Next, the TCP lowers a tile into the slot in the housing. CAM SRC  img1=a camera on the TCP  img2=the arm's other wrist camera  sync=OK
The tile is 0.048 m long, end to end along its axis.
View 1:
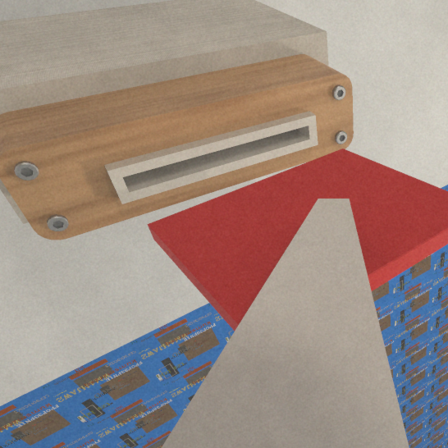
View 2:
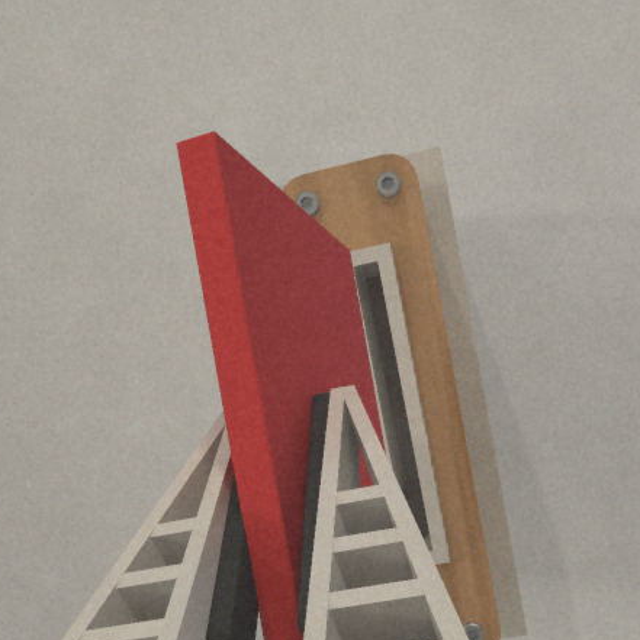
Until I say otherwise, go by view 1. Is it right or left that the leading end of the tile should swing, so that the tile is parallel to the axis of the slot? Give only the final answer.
Right
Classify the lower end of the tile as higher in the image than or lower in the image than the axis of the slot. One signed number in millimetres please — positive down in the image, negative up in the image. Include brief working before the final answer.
Leading end at (258, 188), slot at (226, 156)
Gap along the axis ≈ 24.6 mm
Pushed straight in, it lands at (222, 150)
Its miss has a component of 6.8 px up in the image
Scale that way ≈ 3.27 px/mm
Offset = 6.8 / 3.27 = 2.1 mm
So: -2.1
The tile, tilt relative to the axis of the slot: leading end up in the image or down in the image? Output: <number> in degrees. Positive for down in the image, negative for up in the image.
6
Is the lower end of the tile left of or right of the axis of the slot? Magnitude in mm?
0.5 mm left
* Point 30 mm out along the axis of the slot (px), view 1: (270, 204)
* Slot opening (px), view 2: (393, 411)
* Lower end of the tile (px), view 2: (368, 426)
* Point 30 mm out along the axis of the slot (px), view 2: (377, 423)
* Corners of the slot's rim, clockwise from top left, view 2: (353, 266), (377, 260), (432, 550), (409, 554)
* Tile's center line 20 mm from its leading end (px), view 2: (331, 424)
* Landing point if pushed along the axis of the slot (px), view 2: (383, 415)
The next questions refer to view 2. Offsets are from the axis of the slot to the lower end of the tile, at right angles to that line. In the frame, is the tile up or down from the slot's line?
It's down from the line in the frame.
